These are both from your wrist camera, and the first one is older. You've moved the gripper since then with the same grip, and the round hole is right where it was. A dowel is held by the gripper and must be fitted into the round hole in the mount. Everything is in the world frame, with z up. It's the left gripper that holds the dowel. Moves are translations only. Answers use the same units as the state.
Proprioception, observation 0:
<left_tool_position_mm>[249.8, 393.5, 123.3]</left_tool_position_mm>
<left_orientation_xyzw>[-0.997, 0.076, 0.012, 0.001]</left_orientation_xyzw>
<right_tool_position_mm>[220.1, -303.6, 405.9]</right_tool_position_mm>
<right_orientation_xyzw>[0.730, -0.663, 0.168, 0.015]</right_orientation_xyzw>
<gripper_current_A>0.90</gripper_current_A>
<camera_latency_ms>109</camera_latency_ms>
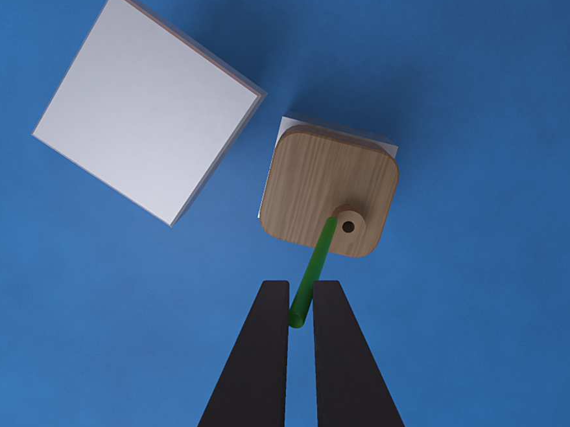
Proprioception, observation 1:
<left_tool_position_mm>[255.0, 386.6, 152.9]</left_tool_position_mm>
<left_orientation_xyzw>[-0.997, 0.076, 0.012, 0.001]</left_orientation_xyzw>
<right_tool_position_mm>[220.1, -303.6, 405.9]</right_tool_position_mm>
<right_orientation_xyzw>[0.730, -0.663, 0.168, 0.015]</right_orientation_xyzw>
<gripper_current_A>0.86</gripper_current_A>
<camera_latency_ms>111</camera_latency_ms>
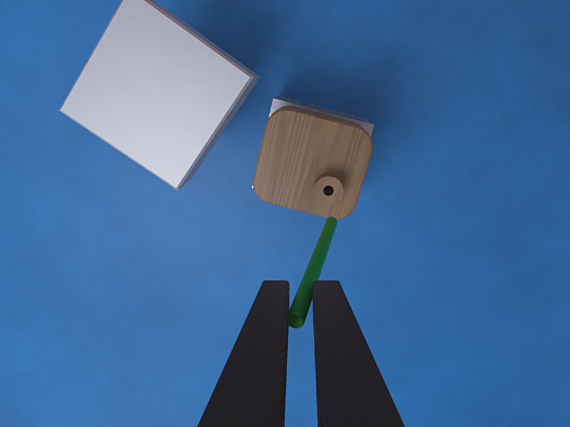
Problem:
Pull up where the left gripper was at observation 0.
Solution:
[249.8, 393.5, 123.3]
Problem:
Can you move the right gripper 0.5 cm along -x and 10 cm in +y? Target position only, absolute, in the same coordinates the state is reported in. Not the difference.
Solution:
[215.1, -203.6, 405.9]
